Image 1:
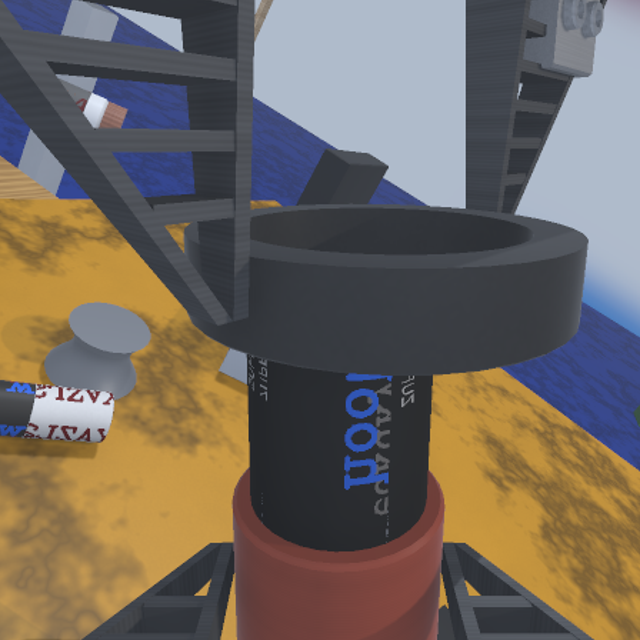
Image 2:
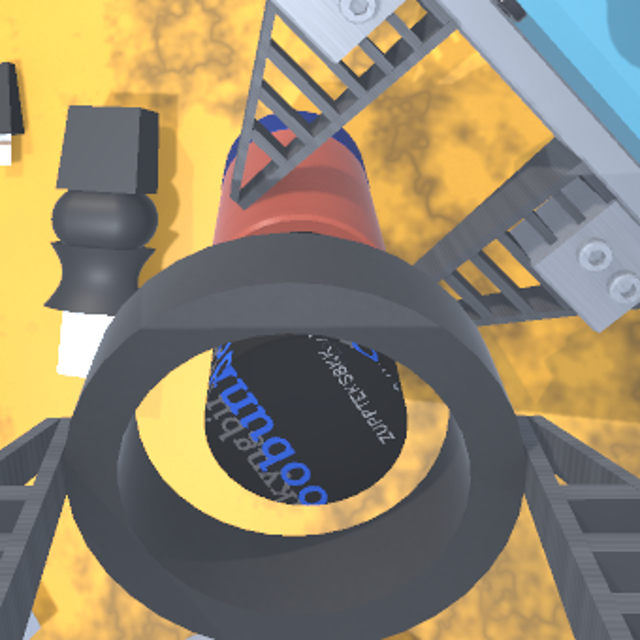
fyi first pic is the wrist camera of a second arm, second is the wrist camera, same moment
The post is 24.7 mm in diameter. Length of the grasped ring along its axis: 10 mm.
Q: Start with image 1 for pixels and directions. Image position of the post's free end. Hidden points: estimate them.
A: (340, 320)

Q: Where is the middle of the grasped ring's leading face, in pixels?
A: (378, 299)

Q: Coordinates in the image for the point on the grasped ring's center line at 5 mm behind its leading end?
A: (379, 261)

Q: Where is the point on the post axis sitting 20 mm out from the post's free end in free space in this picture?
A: (342, 167)

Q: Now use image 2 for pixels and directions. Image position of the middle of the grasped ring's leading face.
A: (291, 414)

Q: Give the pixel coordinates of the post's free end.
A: (305, 425)

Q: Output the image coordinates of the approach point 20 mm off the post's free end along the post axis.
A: (312, 586)

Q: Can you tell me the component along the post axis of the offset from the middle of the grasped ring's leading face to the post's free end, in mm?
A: 4

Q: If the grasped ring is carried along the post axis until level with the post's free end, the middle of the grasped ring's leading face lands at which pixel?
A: (290, 391)

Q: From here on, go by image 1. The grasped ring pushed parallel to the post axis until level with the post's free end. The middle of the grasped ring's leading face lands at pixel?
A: (377, 326)

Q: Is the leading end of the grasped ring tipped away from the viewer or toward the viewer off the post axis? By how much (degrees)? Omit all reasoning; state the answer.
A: 0 deg

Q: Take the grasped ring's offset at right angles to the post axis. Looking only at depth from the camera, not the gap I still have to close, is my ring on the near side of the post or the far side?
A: It's on the near side.

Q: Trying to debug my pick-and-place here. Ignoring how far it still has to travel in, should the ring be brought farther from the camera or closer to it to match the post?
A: Farther

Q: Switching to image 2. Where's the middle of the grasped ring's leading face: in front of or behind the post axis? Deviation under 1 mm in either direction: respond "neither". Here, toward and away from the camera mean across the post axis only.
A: In front

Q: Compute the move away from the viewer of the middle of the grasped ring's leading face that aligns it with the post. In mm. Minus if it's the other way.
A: 5
